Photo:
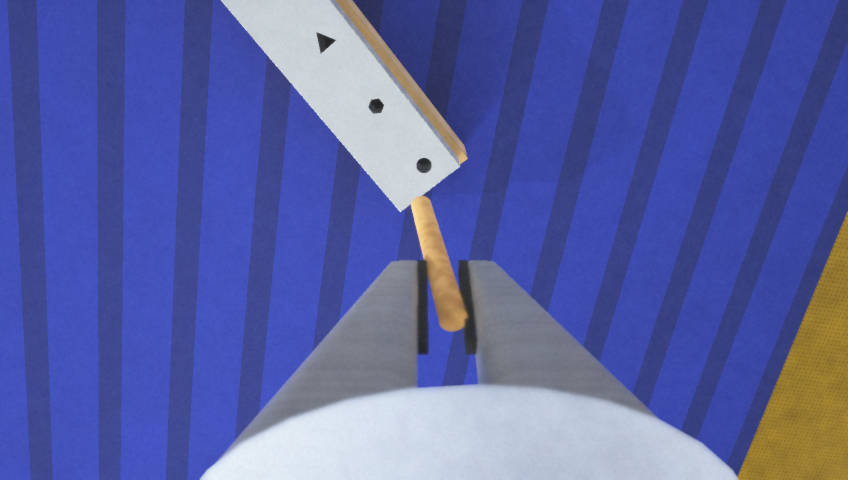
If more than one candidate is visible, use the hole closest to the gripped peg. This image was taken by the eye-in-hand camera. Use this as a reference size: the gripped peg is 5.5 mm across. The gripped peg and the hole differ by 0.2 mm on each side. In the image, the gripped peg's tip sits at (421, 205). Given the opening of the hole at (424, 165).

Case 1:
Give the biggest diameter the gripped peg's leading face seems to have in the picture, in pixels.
20 px
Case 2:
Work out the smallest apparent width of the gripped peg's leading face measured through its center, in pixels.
18 px
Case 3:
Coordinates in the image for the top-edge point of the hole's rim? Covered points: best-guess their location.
(424, 157)
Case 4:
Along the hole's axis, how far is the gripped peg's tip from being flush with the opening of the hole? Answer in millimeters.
Unclear when looking along the axis: probably 42 to 64 mm. A side view would help.
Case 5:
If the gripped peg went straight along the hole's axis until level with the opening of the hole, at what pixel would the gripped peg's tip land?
(420, 158)
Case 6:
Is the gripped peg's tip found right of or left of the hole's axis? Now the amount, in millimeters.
Left, 1.2 mm
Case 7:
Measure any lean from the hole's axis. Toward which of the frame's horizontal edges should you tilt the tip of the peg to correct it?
Toward the bottom edge
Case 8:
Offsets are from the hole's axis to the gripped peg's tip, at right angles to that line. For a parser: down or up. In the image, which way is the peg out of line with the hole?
up
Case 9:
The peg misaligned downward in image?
No
